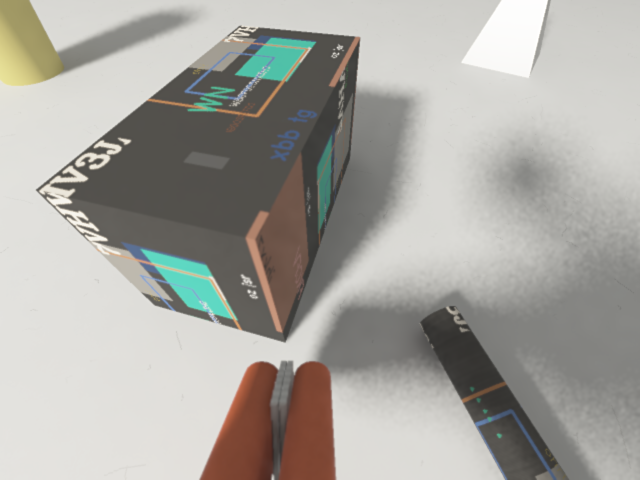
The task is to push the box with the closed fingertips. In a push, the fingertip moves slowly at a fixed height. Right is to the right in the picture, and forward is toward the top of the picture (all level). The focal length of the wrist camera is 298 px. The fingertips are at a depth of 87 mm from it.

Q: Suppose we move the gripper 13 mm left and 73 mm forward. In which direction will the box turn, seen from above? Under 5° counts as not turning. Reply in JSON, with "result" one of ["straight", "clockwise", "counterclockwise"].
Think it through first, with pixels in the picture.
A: The push goes from (288, 396) to (269, 212).
In the picture, it goes mostly up.
The center of mass is at (260, 167). Projected to the push's height, it's at (263, 182).
The push's line passes through the center of mass.
Pushing up, through the center of mass, slides it with almost no turn.
Answer: {"result": "straight"}
